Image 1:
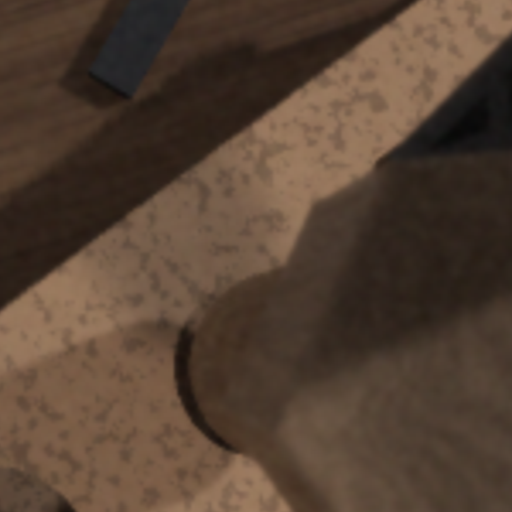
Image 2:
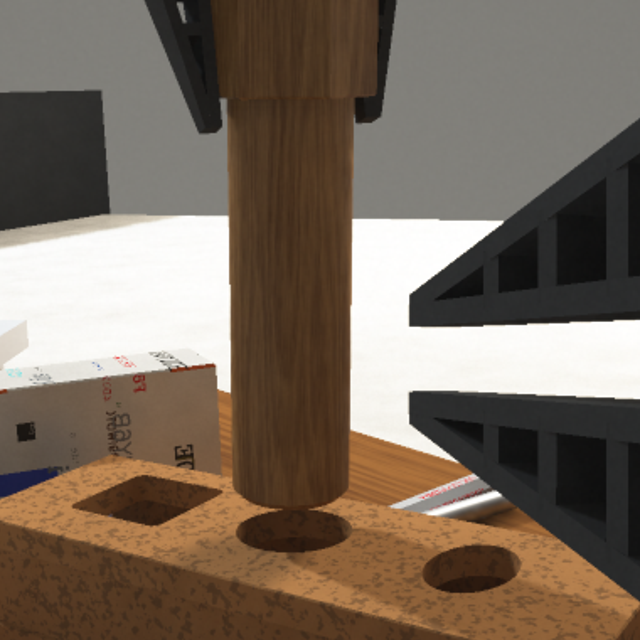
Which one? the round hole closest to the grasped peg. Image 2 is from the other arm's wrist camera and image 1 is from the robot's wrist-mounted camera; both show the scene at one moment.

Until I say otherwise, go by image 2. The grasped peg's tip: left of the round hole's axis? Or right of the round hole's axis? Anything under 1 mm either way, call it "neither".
neither
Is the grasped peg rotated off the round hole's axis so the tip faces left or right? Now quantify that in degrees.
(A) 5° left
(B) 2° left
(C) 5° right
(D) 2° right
B
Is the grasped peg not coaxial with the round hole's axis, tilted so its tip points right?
No
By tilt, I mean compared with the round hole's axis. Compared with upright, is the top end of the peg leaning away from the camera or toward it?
toward
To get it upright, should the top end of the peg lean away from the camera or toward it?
away
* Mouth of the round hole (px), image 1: x=265, y=367
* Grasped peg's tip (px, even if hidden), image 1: x=283, y=366
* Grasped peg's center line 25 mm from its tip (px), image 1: x=311, y=370
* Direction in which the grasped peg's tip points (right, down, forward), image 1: [-0.06, -0.03, 1.00]
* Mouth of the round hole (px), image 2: x=293, y=529
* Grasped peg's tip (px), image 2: x=290, y=490
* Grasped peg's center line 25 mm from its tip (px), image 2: x=290, y=389
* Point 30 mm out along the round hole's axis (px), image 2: x=289, y=408
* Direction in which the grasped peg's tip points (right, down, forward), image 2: [0.01, 0.97, 0.25]
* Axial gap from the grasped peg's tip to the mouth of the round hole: 9.5 mm
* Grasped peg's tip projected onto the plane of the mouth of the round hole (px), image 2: x=292, y=528
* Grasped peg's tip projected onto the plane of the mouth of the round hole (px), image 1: x=271, y=366
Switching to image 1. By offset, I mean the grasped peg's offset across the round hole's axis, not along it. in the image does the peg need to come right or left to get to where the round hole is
left
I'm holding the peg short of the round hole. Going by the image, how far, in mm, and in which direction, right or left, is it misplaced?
1.0 mm, right
